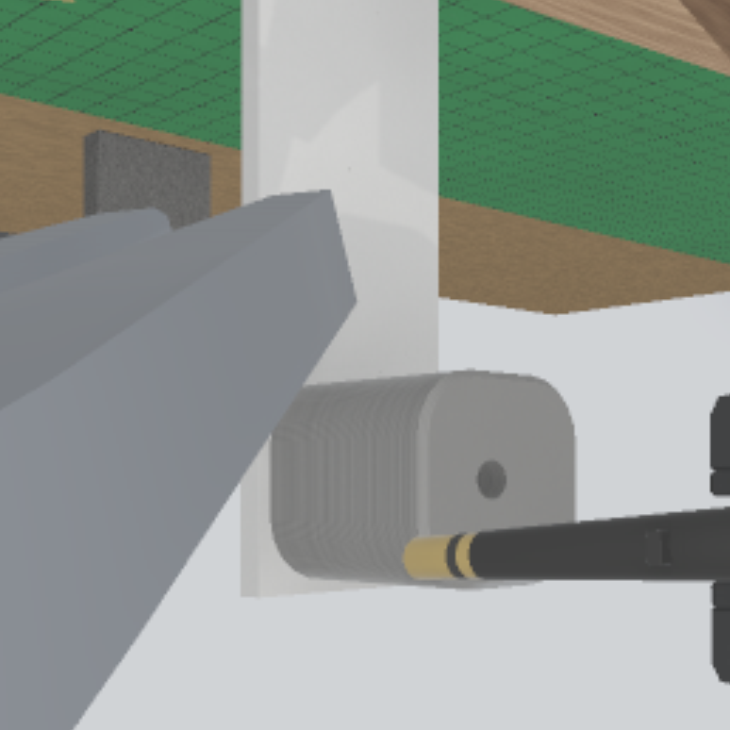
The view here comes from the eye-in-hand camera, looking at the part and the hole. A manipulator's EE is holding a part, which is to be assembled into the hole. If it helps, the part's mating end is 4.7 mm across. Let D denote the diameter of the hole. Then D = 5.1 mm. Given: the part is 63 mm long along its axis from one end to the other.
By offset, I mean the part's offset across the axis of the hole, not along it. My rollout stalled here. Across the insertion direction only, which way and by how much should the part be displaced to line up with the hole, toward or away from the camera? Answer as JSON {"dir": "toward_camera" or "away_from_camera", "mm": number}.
{"dir": "away_from_camera", "mm": 21.1}
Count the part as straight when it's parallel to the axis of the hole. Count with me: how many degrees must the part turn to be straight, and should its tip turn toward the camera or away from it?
3.9 degrees, away from the camera.
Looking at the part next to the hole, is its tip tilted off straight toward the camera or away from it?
Its tip is tilted off toward the camera.
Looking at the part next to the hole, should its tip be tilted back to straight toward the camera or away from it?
Its tip should be tilted back away from the camera.
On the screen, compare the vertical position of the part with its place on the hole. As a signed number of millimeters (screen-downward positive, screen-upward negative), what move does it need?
-9.4 mm
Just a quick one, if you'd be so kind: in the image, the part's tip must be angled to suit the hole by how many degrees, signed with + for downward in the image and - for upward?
-3.7°
